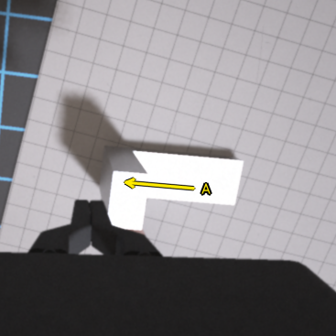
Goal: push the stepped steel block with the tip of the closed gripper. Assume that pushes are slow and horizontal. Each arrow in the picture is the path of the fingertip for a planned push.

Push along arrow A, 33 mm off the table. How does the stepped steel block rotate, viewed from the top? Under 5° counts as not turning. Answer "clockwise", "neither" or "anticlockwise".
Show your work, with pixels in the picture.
The push goes from (193, 188) to (126, 182).
In the picture, it goes mostly left.
The center of mass is at (147, 179). Projected to the push's height, it's at (151, 185).
The push's line passes through the center of mass.
Pushing left, through the center of mass, slides it with almost no turn.
Answer: neither
